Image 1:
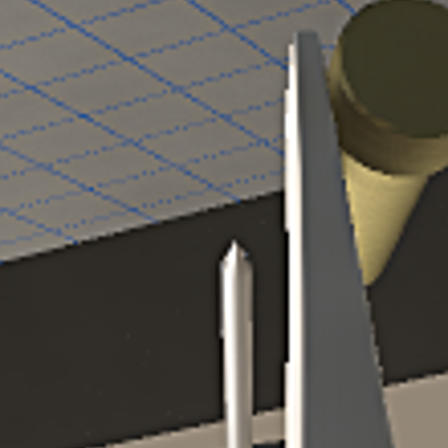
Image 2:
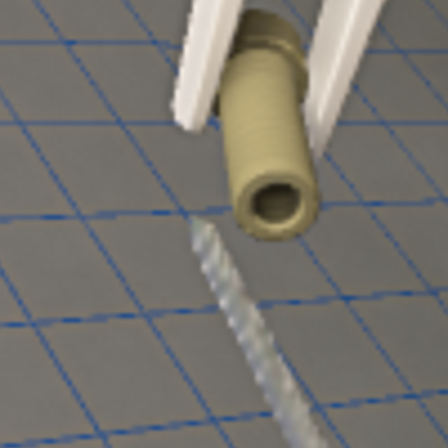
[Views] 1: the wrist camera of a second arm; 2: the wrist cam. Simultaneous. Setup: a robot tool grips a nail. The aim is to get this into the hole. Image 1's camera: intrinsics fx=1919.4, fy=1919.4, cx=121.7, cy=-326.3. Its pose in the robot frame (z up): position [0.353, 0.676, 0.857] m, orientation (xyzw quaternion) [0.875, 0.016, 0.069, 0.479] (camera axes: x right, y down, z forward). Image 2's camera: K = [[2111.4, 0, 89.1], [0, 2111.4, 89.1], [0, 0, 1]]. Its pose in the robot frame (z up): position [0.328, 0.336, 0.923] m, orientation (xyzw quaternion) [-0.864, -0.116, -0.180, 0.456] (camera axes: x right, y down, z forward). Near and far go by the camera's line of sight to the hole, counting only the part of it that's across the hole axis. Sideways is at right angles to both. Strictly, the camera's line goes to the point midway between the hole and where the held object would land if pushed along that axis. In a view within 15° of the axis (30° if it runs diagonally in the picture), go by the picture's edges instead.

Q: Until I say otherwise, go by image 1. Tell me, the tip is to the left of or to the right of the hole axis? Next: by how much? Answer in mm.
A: 9 mm left

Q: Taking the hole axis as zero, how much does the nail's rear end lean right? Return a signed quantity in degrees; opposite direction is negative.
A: 10

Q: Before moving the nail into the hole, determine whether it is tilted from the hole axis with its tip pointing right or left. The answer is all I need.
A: left

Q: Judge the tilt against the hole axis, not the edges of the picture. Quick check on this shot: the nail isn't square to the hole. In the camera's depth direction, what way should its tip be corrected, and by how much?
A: Toward the camera, 4°

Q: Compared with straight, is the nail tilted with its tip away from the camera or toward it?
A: It's tilted with its tip away from the camera.
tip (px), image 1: [235, 243]
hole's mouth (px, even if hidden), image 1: [338, 243]
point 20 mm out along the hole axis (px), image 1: [303, 326]
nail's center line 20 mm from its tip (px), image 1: [237, 351]
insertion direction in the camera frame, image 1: [0.08, -0.63, -0.77]
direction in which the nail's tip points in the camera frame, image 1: [-0.05, -0.73, -0.68]
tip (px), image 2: [193, 217]
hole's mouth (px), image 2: [276, 206]
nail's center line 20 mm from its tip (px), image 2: [242, 314]
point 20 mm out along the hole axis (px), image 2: [295, 317]
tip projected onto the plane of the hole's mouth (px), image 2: [191, 195]
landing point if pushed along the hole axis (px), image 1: [241, 224]
